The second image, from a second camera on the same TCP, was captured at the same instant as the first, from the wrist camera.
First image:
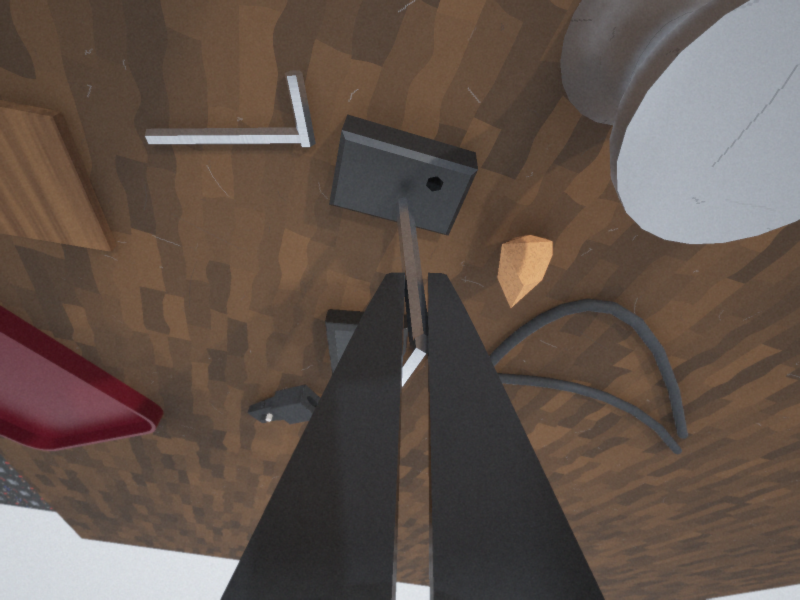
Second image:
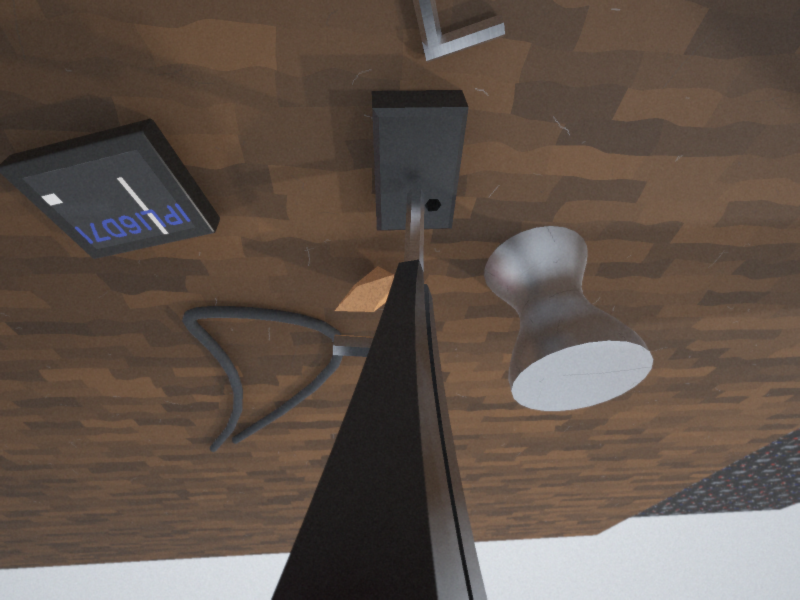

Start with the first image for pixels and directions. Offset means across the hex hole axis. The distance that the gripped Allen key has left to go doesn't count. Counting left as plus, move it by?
-9.7 mm
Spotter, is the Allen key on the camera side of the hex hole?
No
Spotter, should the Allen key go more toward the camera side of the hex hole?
Yes
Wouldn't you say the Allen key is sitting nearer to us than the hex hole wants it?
No
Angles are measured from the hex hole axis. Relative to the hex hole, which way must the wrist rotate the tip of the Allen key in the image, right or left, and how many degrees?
Right, 8 degrees
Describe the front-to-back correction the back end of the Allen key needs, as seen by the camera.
Leaning toward the camera
